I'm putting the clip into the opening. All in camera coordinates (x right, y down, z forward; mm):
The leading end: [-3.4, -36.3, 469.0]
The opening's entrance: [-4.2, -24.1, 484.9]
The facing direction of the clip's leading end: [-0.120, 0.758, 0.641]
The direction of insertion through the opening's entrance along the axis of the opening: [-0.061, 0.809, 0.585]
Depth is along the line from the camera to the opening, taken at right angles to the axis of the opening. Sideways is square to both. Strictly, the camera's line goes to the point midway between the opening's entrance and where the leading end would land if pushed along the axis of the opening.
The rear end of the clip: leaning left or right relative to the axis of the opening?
right
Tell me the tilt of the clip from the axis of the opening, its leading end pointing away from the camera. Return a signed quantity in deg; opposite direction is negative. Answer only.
4
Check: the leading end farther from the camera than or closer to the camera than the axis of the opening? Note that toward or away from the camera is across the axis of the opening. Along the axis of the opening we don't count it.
closer
